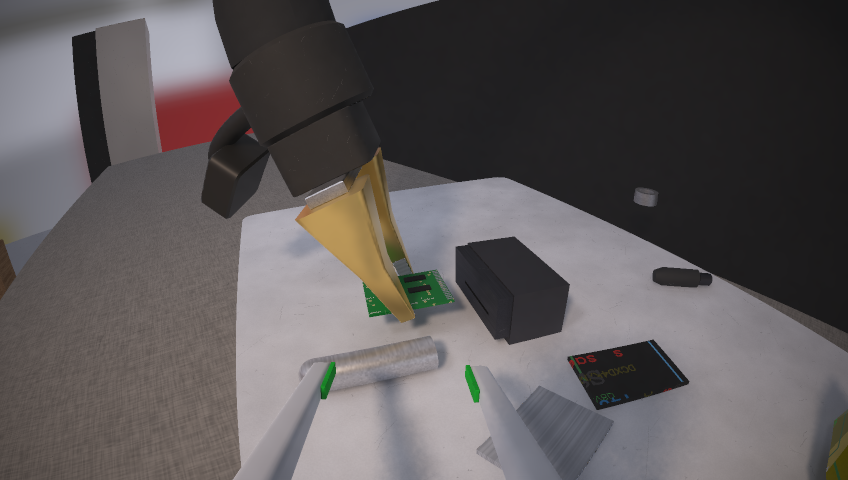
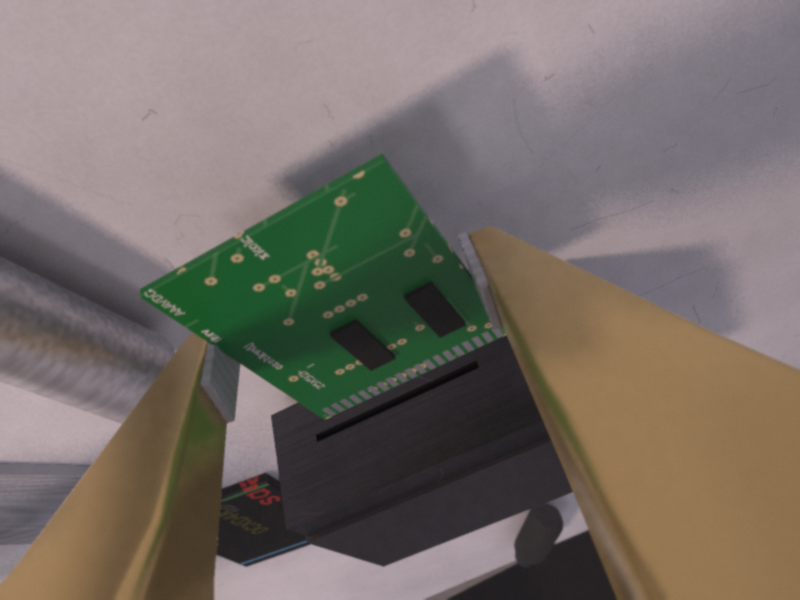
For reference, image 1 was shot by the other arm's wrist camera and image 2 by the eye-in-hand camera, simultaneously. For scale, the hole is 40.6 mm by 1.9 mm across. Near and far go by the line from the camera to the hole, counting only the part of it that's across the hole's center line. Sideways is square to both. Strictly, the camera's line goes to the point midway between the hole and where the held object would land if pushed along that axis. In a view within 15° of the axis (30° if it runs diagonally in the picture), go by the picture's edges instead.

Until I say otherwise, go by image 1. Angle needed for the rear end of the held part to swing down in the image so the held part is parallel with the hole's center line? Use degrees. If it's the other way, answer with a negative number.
-1
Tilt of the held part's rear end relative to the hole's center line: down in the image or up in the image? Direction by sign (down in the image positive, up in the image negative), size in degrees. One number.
+1
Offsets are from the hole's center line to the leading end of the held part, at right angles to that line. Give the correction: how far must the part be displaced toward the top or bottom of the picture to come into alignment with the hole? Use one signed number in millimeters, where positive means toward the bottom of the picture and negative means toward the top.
+11 mm
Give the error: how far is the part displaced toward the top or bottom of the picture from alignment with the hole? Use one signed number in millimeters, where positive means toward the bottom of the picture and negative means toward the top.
-11 mm
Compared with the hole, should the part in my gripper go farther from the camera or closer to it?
It should go closer to the camera.
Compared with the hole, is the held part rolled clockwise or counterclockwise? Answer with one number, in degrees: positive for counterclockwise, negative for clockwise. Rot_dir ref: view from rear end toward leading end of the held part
+1
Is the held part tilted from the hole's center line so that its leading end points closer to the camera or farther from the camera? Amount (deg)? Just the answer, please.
Closer, 2°
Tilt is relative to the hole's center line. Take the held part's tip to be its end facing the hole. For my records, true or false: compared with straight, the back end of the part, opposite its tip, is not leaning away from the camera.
False
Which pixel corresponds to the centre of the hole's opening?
(476, 296)
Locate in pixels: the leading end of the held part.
(445, 284)
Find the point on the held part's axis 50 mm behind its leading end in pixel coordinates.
(366, 298)
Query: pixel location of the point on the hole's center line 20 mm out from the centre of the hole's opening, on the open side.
(445, 302)
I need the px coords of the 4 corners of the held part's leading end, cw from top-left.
(437, 269), (454, 299), (454, 301), (437, 271)
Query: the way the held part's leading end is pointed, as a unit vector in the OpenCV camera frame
[0.97, -0.15, 0.19]
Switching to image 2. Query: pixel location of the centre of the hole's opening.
(394, 402)
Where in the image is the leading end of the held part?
(414, 374)
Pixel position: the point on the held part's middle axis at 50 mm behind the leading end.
(257, 230)
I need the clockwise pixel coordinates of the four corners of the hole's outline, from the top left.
(315, 434), (476, 360), (479, 367), (316, 442)
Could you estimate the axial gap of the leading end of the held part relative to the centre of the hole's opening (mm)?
16 mm
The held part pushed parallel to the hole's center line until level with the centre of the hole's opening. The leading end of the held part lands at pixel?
(448, 402)
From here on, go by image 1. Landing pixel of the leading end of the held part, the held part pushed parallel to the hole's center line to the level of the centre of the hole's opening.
(469, 280)
